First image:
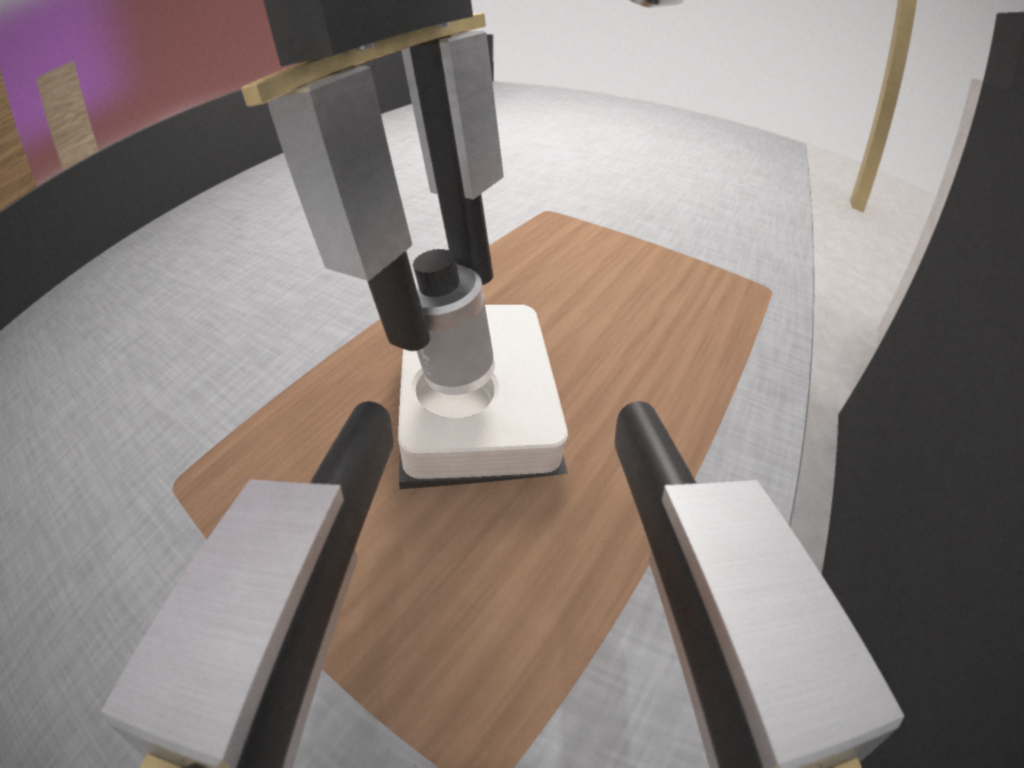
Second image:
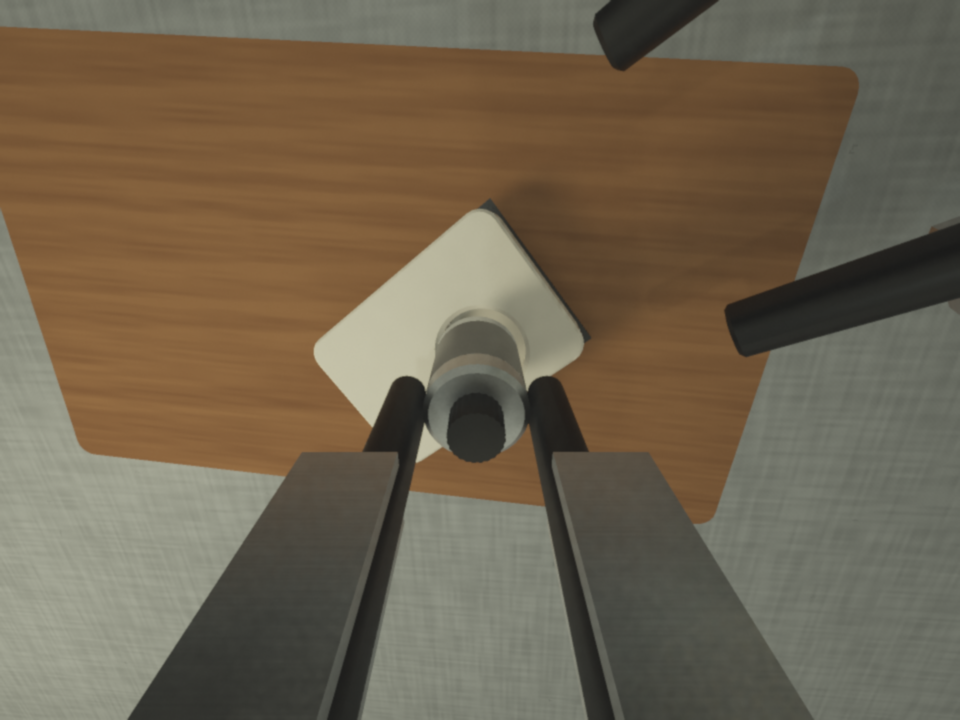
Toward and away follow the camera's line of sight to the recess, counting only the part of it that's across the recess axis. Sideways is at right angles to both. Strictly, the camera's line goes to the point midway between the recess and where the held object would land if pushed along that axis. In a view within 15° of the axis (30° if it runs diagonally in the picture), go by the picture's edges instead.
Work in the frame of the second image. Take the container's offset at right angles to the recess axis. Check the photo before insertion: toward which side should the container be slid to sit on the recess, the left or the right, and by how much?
The right, 1.5 mm
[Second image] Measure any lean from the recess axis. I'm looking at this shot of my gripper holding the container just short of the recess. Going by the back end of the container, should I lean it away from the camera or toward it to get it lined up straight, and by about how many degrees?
Toward the camera, 3°
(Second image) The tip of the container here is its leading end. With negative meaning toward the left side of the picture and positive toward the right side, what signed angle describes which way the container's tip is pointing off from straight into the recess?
-10°
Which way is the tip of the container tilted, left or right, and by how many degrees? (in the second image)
Left, 10 degrees
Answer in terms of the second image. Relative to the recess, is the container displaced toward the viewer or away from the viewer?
Toward the viewer
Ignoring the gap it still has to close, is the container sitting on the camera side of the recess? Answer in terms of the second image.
Yes
